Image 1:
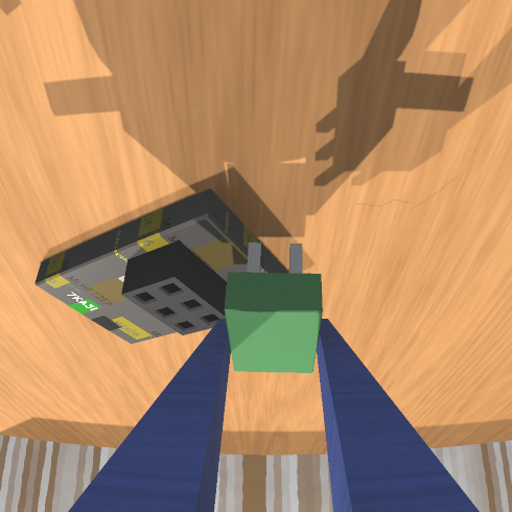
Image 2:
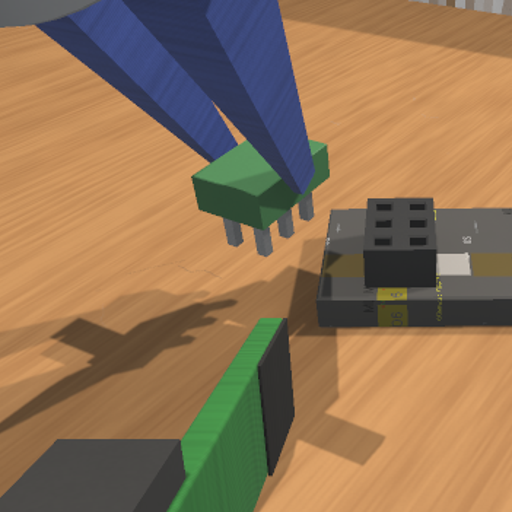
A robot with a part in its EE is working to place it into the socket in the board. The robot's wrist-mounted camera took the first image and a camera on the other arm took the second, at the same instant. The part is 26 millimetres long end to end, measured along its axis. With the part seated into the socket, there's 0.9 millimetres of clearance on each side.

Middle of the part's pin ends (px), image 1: (275, 271)
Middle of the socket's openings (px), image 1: (178, 309)
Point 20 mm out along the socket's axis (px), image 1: (173, 359)
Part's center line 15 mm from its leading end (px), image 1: (274, 311)
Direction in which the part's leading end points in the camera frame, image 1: [0.02, -0.78, 0.62]
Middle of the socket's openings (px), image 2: (400, 222)
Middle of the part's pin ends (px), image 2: (272, 230)
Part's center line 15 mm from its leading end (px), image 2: (266, 190)
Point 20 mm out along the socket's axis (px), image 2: (399, 168)
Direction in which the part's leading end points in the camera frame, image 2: [-0.01, 0.74, 0.67]
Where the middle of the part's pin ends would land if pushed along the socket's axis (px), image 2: (272, 232)
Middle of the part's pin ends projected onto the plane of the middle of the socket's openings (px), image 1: (275, 268)
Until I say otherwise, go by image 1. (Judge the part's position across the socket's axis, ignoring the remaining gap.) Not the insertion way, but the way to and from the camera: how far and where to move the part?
30.1 mm farther from the camera
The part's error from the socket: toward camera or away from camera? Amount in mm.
Toward camera, 30.1 mm.
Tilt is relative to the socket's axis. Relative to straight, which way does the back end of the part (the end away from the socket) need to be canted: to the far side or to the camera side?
Far side
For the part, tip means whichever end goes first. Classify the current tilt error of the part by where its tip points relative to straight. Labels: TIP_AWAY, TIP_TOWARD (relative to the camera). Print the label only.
TIP_AWAY
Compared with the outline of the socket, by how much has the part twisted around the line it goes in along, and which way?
Clockwise, 28°.
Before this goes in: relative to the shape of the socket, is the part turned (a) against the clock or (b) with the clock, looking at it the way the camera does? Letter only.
b
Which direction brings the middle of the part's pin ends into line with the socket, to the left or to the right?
Left
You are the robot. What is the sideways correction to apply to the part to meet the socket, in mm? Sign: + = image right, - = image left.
-31.8 mm
